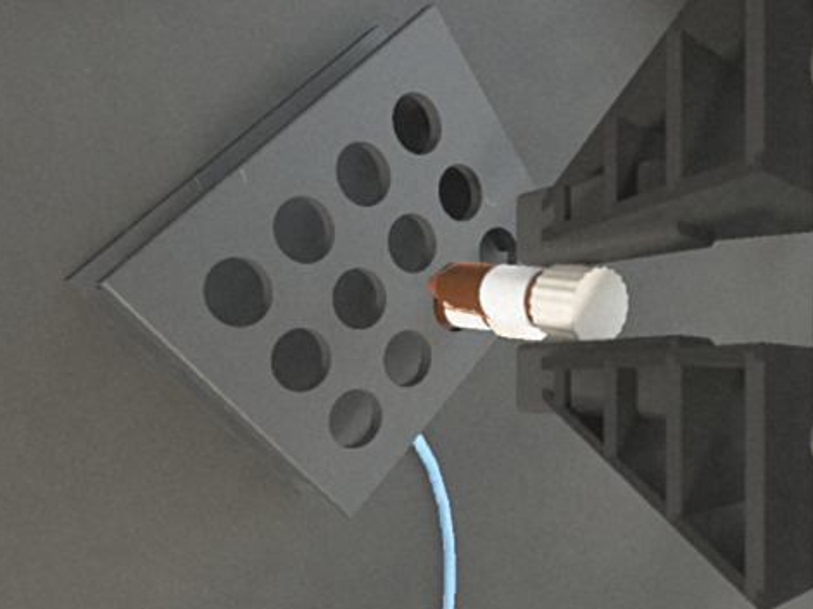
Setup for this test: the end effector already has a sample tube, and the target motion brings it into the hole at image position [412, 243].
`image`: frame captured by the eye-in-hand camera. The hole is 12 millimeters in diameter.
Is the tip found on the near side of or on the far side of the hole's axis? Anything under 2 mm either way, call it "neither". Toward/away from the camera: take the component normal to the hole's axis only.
near side
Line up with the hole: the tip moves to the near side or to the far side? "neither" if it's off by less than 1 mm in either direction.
far side
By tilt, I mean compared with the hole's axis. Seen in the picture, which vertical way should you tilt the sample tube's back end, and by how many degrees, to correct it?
Up, 3°
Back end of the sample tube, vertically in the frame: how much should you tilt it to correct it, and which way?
3°, up
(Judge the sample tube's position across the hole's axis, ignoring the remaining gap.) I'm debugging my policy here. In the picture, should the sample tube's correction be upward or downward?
Upward
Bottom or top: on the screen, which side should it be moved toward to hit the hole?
top
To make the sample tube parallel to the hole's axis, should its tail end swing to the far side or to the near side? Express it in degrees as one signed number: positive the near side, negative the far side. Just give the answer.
-5
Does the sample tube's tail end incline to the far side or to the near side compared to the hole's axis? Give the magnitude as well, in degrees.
near side, 5 degrees
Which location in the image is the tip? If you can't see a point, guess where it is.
(432, 282)
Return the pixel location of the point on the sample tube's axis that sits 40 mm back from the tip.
(577, 304)
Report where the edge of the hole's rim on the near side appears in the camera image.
(387, 242)
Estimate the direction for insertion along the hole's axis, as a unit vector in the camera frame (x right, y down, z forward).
[-0.71, -0.12, 0.70]
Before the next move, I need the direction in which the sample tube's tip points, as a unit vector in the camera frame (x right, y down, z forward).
[-0.64, -0.19, 0.74]
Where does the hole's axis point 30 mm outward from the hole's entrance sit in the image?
(514, 240)
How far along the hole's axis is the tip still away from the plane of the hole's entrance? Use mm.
11.4 mm
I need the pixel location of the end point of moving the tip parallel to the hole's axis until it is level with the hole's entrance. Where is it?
(398, 281)
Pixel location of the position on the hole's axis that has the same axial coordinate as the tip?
(447, 242)
